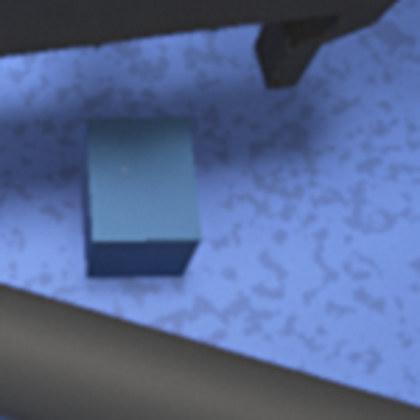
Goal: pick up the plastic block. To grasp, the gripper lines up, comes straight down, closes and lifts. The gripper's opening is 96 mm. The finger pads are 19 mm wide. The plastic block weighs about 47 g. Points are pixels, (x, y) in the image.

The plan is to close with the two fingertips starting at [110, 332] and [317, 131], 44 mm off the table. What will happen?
The fingers miss it, and close on air.
